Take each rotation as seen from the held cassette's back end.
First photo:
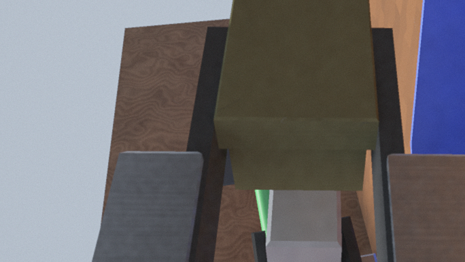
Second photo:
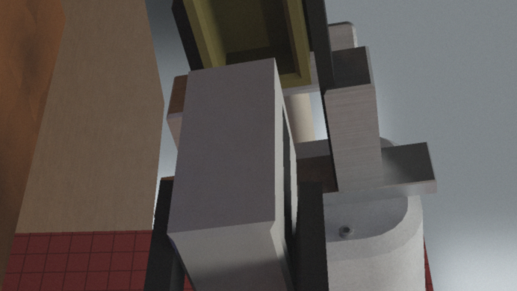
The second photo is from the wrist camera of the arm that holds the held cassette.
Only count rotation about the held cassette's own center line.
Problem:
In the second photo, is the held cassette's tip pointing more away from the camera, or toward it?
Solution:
Away

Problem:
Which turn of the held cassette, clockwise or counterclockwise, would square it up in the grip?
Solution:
Clockwise

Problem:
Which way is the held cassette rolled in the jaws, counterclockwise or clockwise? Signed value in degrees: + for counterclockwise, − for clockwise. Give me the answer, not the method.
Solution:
12
